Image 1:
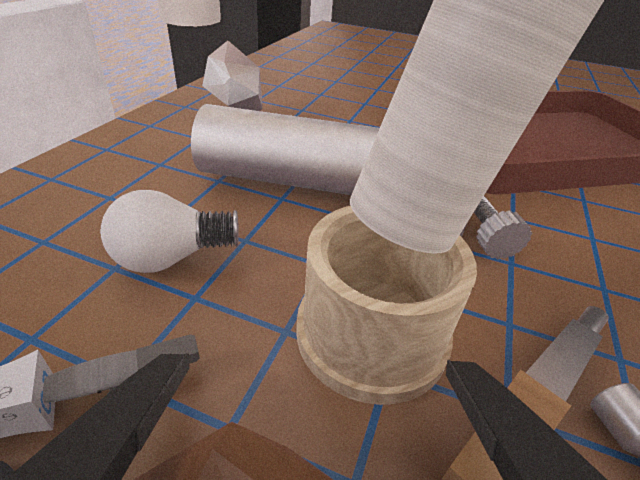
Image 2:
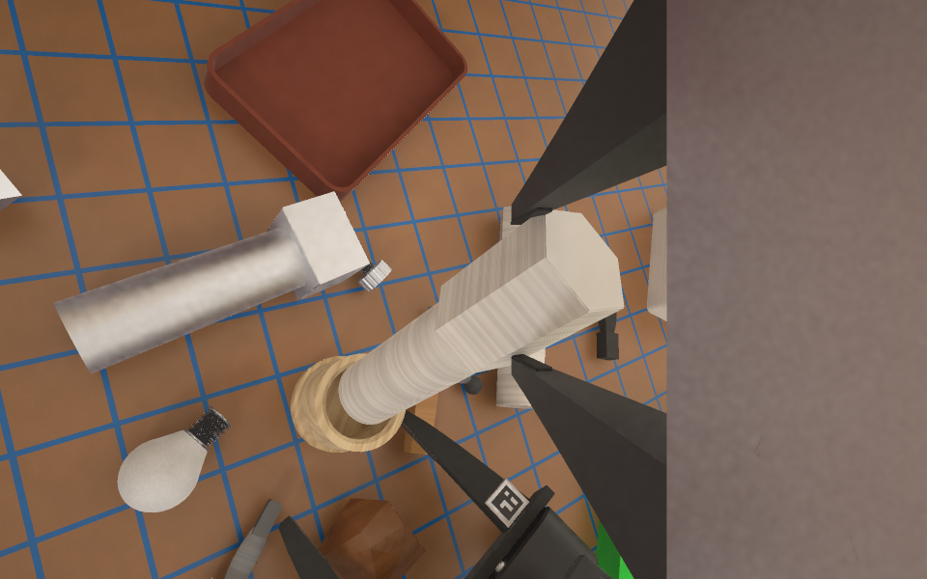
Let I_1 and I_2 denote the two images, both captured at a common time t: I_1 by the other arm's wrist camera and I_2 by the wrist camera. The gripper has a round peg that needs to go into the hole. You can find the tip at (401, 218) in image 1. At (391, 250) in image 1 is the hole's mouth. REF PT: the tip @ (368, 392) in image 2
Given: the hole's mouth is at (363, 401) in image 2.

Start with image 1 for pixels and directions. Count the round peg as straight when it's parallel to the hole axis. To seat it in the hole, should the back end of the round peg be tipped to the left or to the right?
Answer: left
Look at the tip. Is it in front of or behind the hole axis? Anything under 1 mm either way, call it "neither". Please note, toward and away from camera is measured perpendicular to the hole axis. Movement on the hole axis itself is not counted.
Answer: Behind
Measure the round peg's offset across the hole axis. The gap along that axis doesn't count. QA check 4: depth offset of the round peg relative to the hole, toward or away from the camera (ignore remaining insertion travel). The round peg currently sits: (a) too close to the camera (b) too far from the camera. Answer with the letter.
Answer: b
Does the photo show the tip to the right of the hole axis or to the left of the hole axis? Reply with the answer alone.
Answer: Right
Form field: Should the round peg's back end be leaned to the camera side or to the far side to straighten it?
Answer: The back end should be leaned 10.8° to the camera side.
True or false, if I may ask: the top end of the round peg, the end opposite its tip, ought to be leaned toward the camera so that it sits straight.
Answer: True
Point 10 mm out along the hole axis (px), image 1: (398, 221)
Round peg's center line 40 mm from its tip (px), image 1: (479, 67)
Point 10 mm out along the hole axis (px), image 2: (371, 401)
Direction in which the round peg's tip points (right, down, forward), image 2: [-0.61, 0.44, 0.66]
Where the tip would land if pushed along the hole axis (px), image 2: (361, 393)
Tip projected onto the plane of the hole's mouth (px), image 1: (395, 242)
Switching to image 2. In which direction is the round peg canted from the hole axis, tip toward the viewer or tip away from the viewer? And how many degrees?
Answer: Toward, 8.7°
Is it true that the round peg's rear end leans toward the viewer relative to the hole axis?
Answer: No
